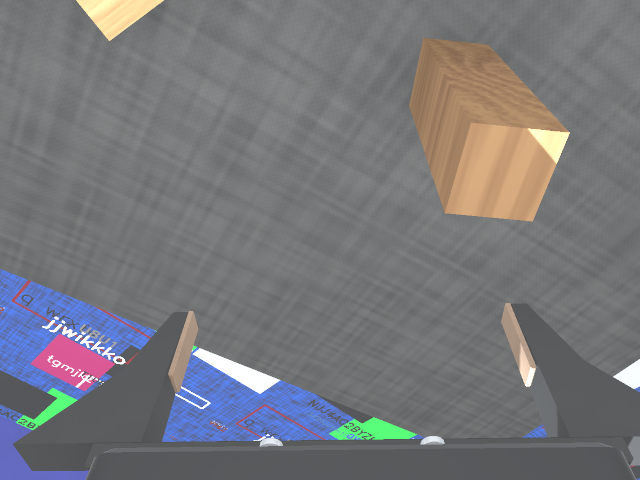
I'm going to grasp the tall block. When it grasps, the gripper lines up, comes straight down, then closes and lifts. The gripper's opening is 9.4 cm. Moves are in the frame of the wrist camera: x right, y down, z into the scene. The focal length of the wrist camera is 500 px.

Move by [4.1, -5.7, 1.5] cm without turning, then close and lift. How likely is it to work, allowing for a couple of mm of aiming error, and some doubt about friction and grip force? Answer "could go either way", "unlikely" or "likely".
likely
